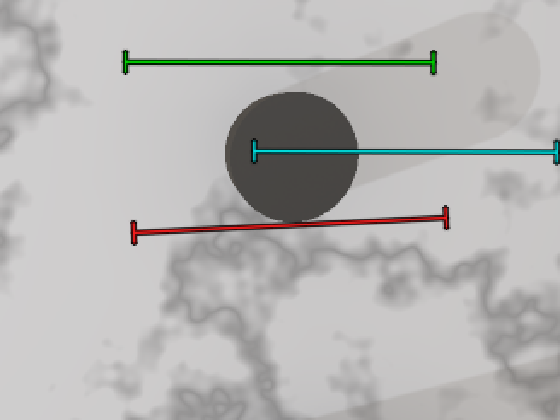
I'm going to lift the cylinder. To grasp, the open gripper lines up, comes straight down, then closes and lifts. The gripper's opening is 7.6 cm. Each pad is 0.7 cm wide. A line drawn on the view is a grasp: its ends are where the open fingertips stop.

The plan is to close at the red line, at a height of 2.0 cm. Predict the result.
It slips out as the fingers close.
